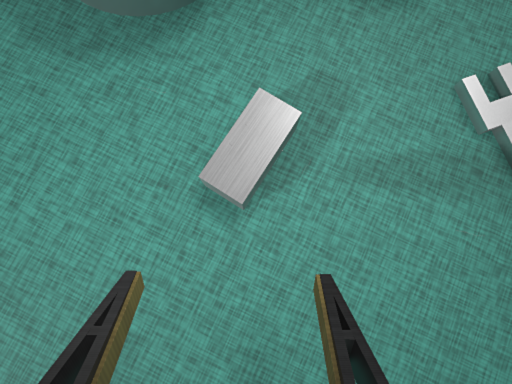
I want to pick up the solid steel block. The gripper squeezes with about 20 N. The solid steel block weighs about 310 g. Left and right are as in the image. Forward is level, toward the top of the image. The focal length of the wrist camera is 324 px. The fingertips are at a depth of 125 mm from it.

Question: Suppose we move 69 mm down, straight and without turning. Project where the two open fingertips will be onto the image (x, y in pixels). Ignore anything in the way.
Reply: [182, 269] and [293, 271]

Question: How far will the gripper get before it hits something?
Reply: About 59 mm

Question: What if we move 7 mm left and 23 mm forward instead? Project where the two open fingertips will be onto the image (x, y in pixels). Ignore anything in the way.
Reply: [129, 220] and [295, 222]

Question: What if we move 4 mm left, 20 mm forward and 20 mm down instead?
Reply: [152, 230] and [296, 232]
